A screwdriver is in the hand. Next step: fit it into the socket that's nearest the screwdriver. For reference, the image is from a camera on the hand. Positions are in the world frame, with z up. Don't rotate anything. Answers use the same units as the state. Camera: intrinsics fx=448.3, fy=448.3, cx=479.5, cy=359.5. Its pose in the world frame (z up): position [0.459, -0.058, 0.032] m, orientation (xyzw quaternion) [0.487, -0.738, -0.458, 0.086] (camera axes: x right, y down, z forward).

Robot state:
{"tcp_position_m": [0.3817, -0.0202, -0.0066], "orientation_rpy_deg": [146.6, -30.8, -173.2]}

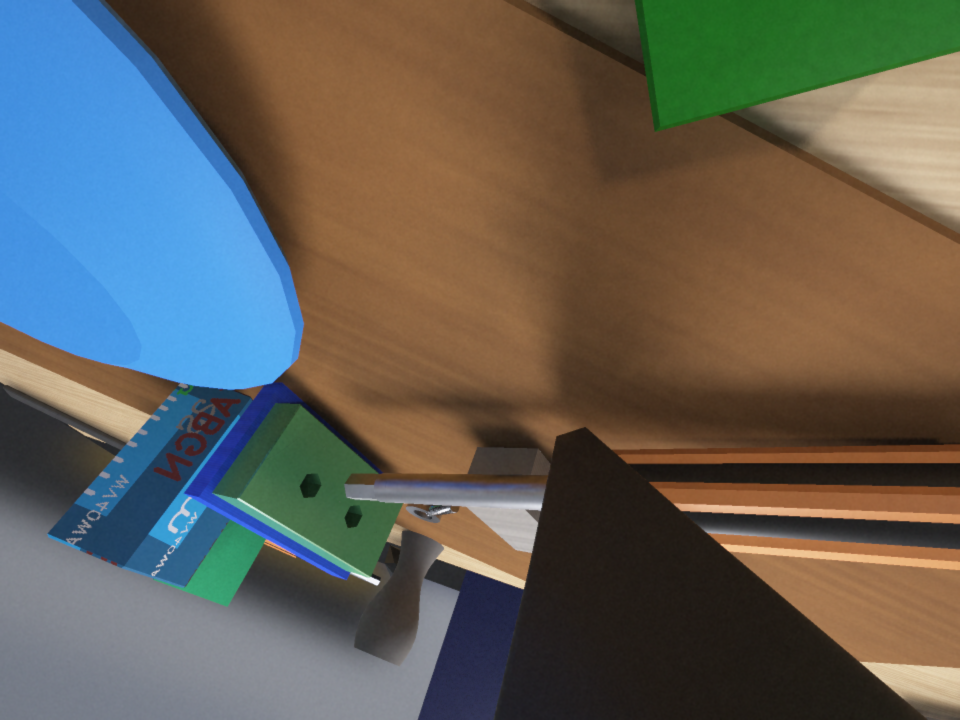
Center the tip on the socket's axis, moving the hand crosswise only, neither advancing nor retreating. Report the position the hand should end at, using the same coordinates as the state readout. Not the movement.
[0.3805, -0.0201, -0.0054]

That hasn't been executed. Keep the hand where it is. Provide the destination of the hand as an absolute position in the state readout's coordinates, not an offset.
[0.3817, -0.0202, -0.0066]
